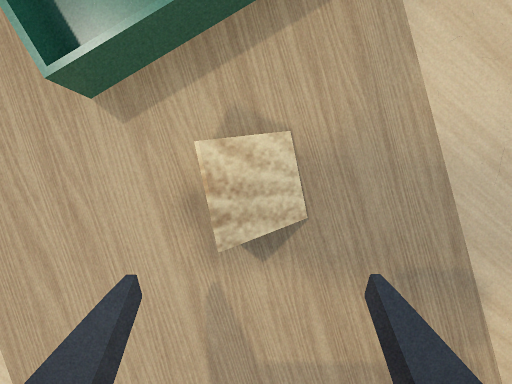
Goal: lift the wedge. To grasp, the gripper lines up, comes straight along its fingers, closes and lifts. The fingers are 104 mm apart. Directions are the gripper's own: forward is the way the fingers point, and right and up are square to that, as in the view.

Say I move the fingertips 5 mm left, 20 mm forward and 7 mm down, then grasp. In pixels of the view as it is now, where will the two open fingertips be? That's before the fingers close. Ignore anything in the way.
(144, 264) and (345, 263)

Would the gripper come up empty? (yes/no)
yes
